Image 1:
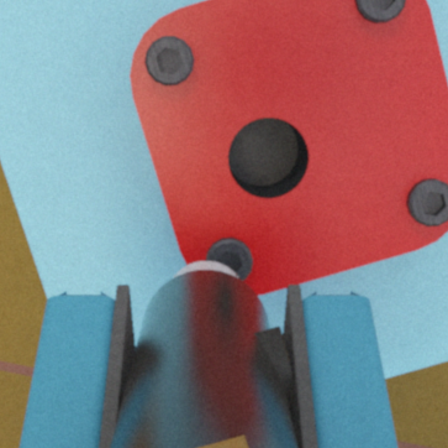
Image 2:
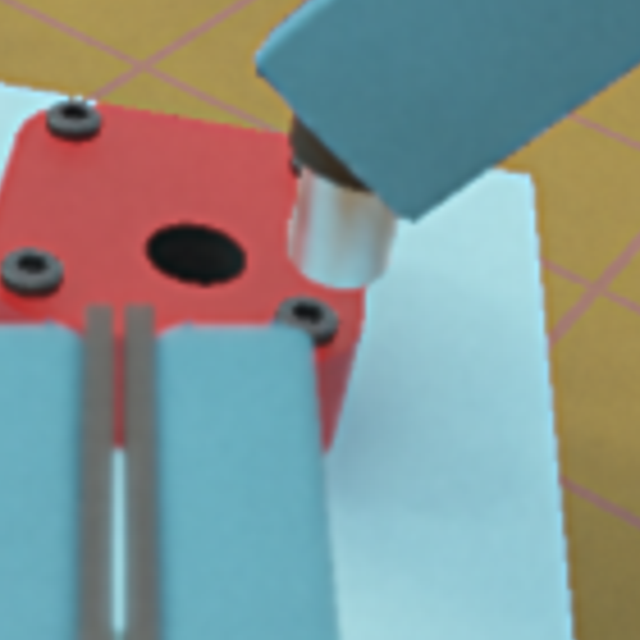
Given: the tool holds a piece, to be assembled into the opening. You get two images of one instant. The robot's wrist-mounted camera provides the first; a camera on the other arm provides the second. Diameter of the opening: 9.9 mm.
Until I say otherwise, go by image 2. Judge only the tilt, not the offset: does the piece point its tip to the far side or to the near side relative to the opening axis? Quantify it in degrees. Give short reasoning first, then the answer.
If it were straight, the piece would be seen about 54° from end-on
It's seen about 53° from end-on
Its tail end leans 54 - 53 = 1° to the near side, so its tip points to the far side
So: Far side, 1°
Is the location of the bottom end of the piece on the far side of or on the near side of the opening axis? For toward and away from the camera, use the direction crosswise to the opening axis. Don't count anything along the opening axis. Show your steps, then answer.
Tip at (337, 256), opening at (195, 254)
Gap along the axis ≈ 11.0 mm
Pushed straight in, it lands at (313, 354)
Its miss has a component of 73.2 px to the near side
Scale that way ≈ 6.77 px/mm
Offset = 73.2 / 6.77 = 10.8 mm
So: Near side
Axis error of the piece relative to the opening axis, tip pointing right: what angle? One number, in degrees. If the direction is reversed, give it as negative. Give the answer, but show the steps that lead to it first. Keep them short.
Tip at (337, 256)
10 mm back along its center line: (359, 161)
If it were straight, that would be at (359, 160)
The difference has a component of 0.3 px right
At about 12.24 px/mm, that's 0.3 / 12.24 = 0.0 mm
Its tail end leans asin(0.0 / 10) = 0° that way
So: 0
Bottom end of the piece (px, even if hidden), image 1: (205, 299)
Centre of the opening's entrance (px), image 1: (268, 158)
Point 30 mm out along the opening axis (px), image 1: (298, 194)
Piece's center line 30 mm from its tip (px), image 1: (204, 409)
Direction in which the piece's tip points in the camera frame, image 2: [-0.12, 0.81, 0.58]
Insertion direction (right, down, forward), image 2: [-0.12, 0.82, 0.57]
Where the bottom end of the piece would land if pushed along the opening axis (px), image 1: (204, 275)
